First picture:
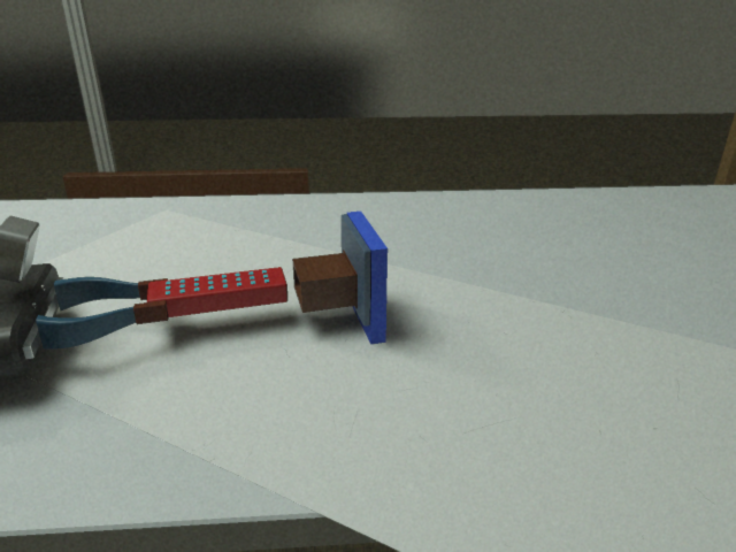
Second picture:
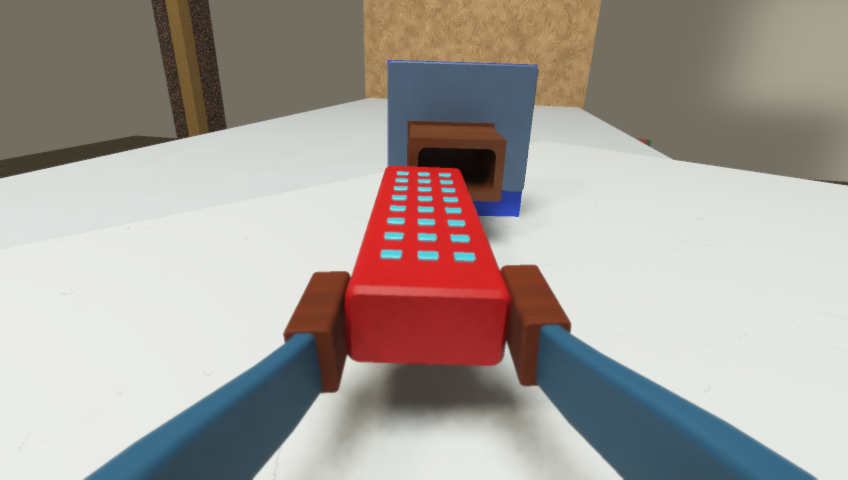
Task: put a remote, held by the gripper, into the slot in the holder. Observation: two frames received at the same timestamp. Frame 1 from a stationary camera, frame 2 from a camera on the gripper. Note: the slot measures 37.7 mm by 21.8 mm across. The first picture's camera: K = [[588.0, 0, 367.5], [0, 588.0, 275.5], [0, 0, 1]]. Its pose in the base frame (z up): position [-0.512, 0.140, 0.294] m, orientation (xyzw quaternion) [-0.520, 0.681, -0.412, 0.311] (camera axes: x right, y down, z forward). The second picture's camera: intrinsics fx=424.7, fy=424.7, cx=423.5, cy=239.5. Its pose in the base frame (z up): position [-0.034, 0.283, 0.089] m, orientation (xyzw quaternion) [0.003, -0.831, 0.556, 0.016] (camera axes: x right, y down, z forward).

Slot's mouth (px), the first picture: (297, 285)
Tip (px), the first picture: (285, 284)
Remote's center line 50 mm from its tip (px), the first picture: (229, 290)
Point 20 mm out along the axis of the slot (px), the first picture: (274, 287)
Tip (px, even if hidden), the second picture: (422, 187)
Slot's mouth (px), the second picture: (456, 170)
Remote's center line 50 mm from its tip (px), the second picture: (423, 223)
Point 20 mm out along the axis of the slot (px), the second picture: (460, 180)
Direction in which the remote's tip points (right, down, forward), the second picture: [-0.01, -0.38, 0.92]
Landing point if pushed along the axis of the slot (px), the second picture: (422, 182)
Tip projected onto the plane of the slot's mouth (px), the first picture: (294, 282)

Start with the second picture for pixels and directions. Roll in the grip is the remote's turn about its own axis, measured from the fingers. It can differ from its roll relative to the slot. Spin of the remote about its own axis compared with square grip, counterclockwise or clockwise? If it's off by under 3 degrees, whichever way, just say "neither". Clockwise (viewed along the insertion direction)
Clockwise

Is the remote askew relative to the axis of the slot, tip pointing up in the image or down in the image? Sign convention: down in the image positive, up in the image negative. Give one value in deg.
0

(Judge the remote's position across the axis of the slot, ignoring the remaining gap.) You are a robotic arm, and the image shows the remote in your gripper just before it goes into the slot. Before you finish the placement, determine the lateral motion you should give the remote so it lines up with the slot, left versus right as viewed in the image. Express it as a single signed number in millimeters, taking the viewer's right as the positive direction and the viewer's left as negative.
+16.7 mm

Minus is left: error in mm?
-16.7 mm

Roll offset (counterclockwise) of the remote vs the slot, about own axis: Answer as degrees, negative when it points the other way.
-1

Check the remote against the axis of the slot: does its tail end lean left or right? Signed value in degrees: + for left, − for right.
0

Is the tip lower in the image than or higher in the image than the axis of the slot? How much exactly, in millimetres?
Lower, 5.9 mm

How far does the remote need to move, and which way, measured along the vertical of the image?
5.9 mm toward the top

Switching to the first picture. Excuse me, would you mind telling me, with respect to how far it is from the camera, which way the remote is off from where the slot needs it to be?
Too far from the camera

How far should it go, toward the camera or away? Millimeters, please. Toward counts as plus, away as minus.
+17.6 mm

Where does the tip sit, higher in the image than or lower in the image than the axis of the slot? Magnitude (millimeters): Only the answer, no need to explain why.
Higher, 2.3 mm

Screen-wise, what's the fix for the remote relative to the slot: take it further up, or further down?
Take it further down on the screen.
